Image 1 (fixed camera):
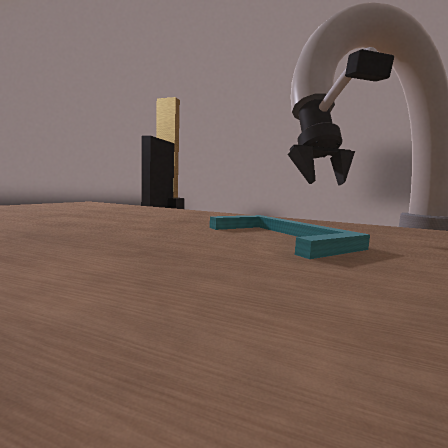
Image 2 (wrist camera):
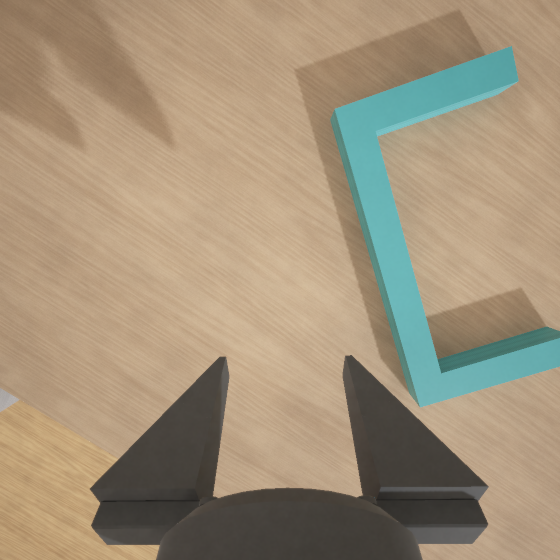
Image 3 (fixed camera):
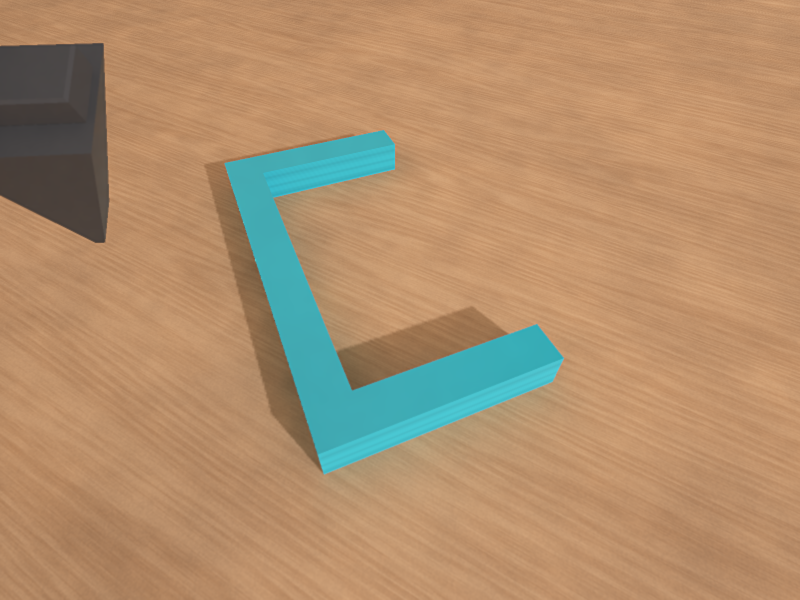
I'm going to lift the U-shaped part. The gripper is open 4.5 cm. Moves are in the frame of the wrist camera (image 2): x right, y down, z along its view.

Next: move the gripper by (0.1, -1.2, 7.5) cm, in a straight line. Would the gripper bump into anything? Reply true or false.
true

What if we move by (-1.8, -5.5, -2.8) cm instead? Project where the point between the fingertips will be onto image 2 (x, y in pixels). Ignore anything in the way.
(225, 206)

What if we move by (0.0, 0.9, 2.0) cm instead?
(284, 373)

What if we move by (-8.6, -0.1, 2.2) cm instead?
(96, 351)

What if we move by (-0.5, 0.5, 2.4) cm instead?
(274, 361)

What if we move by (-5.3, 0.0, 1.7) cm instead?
(166, 355)

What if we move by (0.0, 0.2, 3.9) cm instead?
(284, 348)

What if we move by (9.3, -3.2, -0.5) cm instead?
(534, 283)

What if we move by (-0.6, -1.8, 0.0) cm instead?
(270, 319)
